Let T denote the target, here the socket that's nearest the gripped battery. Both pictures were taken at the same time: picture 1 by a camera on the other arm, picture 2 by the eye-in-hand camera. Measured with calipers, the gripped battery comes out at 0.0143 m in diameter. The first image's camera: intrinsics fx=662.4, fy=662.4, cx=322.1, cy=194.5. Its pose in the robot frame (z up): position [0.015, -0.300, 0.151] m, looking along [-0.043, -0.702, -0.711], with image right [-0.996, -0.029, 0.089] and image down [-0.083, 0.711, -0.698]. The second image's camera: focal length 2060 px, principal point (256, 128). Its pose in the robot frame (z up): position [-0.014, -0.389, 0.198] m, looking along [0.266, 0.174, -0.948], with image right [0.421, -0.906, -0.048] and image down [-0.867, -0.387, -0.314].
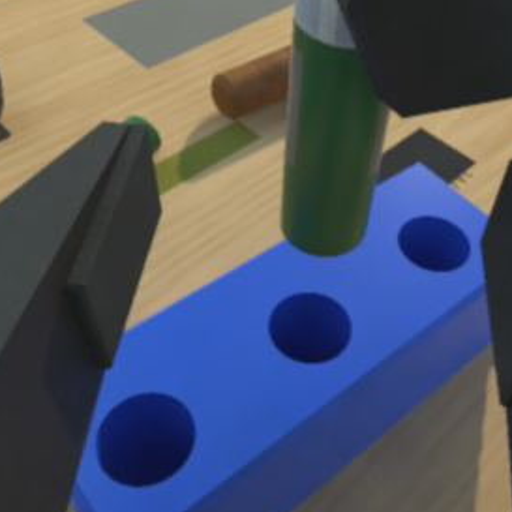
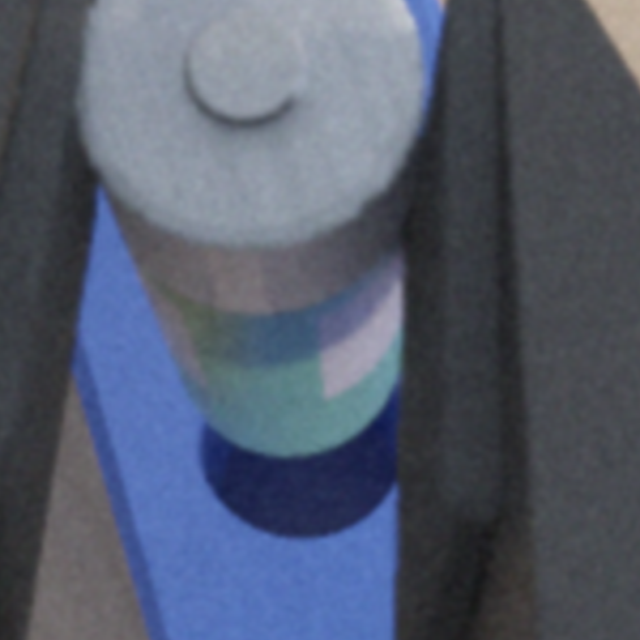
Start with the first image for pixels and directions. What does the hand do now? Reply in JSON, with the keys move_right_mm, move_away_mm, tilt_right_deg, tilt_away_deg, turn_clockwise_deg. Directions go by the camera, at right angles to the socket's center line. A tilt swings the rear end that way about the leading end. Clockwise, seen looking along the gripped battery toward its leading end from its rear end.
{"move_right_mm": 0.2, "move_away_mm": 0.1, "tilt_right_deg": 0, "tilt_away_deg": 0, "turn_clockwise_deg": 0}
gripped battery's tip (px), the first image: (323, 225)
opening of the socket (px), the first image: (310, 326)
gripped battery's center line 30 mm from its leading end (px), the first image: (343, 75)
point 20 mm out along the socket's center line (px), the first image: (318, 263)
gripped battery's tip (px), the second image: (288, 343)
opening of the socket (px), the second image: (301, 430)
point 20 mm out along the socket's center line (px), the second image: (293, 379)
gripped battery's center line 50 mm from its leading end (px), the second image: (246, 76)
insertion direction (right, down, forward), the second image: [0.05, 0.31, 0.95]
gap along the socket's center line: 30 mm
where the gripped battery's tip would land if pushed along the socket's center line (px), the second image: (301, 428)
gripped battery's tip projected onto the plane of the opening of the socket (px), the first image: (309, 327)
